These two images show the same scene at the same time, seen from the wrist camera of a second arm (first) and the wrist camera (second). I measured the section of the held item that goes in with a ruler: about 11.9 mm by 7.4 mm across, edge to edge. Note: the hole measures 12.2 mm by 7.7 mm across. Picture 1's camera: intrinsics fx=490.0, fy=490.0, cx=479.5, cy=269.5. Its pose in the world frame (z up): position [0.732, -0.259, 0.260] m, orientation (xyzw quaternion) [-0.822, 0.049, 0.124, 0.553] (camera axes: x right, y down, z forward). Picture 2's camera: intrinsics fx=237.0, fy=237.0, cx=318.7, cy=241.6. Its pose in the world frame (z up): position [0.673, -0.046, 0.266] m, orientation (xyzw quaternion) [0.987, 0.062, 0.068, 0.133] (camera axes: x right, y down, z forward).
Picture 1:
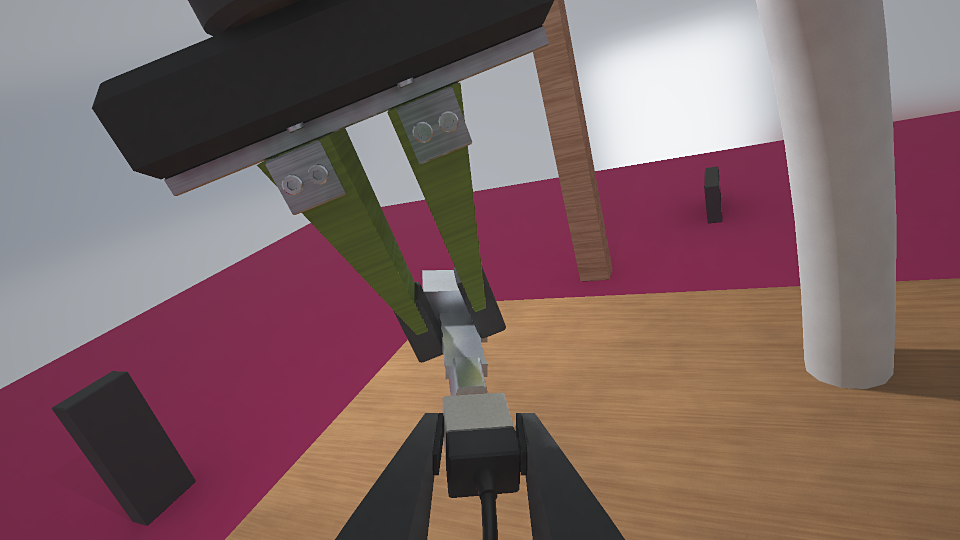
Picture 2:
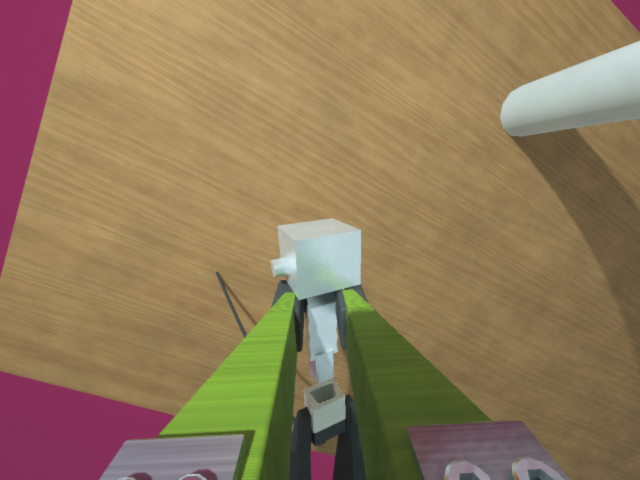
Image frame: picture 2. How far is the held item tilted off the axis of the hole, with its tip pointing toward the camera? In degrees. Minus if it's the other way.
0
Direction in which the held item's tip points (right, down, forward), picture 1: [0.13, 0.37, -0.92]
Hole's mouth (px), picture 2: (324, 392)
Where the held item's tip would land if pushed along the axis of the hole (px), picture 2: (323, 389)
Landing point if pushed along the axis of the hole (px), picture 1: (475, 416)
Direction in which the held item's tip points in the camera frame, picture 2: [0.04, 0.95, 0.31]
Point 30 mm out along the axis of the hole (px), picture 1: (462, 356)
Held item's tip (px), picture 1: (471, 396)
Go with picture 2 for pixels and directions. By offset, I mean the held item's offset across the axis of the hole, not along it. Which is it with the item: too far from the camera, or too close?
Too far from the camera, 1 mm.
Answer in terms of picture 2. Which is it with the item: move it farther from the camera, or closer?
Move it closer to the camera, 1 mm.
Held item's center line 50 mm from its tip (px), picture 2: (319, 283)
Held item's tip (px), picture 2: (323, 375)
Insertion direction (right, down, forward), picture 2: [0.04, 0.95, 0.31]
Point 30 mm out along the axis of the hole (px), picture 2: (321, 342)
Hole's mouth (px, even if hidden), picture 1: (473, 412)
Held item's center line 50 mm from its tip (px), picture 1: (456, 320)
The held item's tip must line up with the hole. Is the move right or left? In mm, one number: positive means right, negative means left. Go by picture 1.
0
